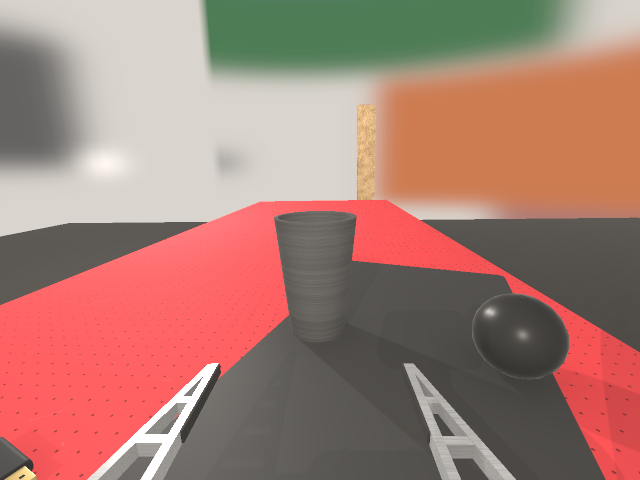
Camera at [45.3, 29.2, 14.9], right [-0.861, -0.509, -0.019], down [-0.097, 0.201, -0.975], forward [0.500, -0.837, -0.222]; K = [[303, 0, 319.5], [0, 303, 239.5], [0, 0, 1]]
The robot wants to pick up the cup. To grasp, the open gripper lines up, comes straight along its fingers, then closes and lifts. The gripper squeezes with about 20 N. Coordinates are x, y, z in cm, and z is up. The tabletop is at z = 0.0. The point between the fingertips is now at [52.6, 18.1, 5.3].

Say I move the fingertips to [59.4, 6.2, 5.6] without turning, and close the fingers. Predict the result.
It's held firmly, and lifts cleanly.

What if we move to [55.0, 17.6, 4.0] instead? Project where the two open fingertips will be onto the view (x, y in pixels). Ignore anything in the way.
[200, 371] and [360, 371]

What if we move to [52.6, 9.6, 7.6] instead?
[310, 274] and [436, 272]
